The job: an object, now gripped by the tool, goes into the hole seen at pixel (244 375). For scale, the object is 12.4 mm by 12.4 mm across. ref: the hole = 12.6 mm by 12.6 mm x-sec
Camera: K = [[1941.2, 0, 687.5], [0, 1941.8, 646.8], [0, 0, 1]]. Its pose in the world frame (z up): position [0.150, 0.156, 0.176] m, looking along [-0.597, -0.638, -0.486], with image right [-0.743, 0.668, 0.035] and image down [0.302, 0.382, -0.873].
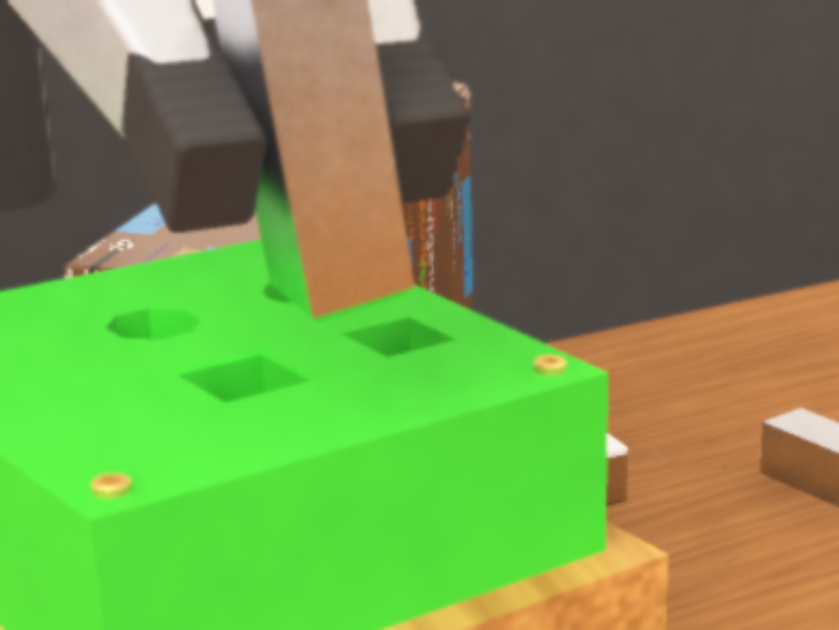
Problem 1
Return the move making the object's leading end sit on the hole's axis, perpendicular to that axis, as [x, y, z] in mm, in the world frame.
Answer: [-3.9, -30.8, 0.0]
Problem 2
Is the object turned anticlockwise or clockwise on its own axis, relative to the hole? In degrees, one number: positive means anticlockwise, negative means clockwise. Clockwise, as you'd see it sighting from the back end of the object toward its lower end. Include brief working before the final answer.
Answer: Across its lower end, its midline runs from (299, 305) to (386, 279)
Matched to the hole, that would run from (303, 307) to (382, 276)
So it's rolled about 10° clockwise
Answer: -10
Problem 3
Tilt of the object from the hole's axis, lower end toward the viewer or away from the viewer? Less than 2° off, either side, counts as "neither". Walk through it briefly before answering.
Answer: If it were straight, the object would be seen about 71° from end-on
It's seen about 67° from end-on
Its back end leans 71 - 67 = 4° toward the viewer, so its lower end points away from the viewer
Answer: Away
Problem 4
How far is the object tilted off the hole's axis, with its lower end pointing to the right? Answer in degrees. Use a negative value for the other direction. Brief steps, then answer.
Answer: Lower end at (343, 292)
30 mm back along its center line: (294, 26)
If it were straight, that would be at (328, 18)
The difference has a component of 35.4 px to the left
At about 9.68 px/mm, that's 35.4 / 9.68 = 3.7 mm
Its back end leans asin(3.7 / 30) = 7° that way, so its lower end points to the right
Answer: +7
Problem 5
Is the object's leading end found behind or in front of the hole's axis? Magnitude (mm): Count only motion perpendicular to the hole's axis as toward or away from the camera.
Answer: 28.5 mm in front
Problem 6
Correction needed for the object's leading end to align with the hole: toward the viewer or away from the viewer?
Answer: Away
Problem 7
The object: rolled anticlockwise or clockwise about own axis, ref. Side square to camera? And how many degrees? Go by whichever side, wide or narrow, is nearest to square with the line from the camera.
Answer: 20° anticlockwise
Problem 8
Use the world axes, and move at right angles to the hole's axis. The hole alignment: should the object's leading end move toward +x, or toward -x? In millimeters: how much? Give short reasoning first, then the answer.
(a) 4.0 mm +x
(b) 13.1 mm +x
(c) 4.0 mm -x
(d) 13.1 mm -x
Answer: Move to the right ≈ -12.3 mm, along [-0.86, 0.51, 0.00]
Move away from the viewer ≈ 28.5 mm, along [-0.51, -0.86, 0.00]
x: -12.3 × -0.86 + 28.5 × -0.51 = -4.0 mm
Answer: c
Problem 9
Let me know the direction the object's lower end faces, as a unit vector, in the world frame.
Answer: [-0.14, 0.00, -0.99]
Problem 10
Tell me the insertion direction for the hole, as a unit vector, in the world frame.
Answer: [0.00, 0.00, -1.00]
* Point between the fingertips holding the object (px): (322, 173)
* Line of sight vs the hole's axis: 69°
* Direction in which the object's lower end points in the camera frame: [0.07, 0.82, 0.57]
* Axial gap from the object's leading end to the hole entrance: 20.4 mm
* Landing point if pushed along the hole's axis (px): (351, 458)
